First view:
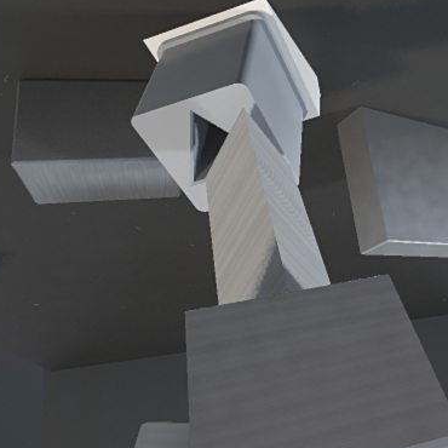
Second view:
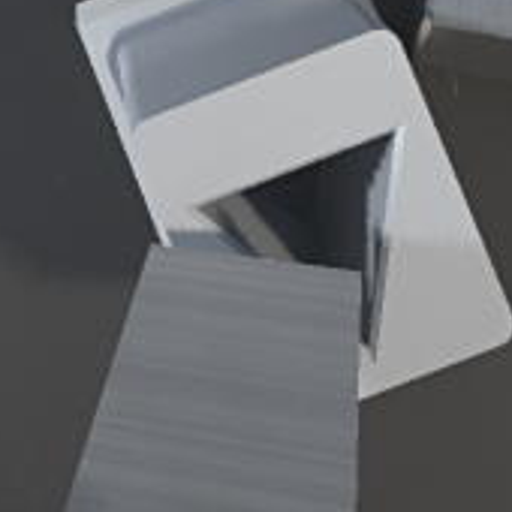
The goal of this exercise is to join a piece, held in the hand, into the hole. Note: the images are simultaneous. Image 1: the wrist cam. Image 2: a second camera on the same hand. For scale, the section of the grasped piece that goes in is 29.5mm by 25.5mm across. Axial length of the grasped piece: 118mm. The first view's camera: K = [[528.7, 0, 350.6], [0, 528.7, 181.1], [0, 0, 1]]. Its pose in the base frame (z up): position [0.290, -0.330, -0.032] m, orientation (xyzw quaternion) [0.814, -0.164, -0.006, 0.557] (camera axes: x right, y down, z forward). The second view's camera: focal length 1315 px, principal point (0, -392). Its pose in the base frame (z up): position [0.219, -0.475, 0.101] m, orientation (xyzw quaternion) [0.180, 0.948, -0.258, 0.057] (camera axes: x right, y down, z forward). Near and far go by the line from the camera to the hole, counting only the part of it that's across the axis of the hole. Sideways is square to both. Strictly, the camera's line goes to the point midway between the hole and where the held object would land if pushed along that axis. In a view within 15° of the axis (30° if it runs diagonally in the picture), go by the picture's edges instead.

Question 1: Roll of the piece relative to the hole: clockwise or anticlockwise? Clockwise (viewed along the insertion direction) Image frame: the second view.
Clockwise

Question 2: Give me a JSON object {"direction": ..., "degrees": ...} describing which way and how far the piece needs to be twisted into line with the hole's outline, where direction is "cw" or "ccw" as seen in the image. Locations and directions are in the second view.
{"direction": "ccw", "degrees": 22}

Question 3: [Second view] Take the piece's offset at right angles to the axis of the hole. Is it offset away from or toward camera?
Away

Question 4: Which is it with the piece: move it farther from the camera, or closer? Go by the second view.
Move it closer to the camera, 4 mm.

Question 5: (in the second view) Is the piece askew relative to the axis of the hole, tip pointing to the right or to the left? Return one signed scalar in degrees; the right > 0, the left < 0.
+15

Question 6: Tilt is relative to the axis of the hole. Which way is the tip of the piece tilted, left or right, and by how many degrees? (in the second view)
Right, 15 degrees
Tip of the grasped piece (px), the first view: (247, 151)
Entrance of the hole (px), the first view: (219, 154)
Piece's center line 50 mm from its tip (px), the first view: (270, 252)
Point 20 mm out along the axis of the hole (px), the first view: (210, 192)
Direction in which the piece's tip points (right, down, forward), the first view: [-0.27, -0.57, 0.77]
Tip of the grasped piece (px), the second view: (254, 316)
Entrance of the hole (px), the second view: (321, 231)
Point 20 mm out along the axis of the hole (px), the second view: (351, 291)
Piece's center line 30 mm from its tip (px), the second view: (231, 456)
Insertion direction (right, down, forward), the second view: [0.04, 0.07, 1.00]
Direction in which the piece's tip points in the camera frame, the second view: [0.28, -0.05, 0.96]
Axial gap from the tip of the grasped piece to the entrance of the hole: 9 mm
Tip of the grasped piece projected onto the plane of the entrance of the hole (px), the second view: (245, 288)
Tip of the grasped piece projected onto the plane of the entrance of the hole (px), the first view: (249, 135)
